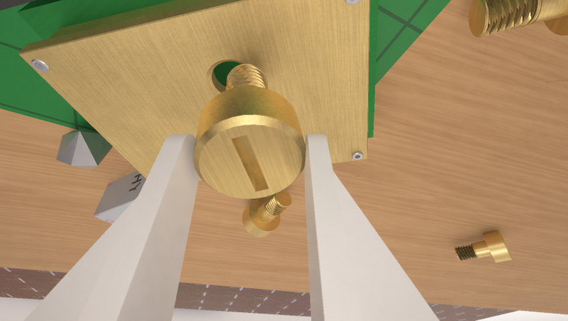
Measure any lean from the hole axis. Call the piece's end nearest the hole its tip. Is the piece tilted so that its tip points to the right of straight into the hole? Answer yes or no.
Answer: no

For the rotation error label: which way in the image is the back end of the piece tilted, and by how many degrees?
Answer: Right, 5°

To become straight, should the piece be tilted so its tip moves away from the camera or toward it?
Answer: It should be tilted so its tip moves toward the camera.

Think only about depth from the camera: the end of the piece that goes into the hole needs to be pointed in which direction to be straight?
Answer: Toward the camera

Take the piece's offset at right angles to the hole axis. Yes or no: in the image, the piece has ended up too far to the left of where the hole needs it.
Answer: No

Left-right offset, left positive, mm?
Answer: -6 mm

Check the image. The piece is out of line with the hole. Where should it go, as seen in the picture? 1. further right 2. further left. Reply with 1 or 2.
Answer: 2

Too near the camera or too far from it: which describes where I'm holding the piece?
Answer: Too near the camera.

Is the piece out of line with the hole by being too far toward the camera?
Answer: Yes
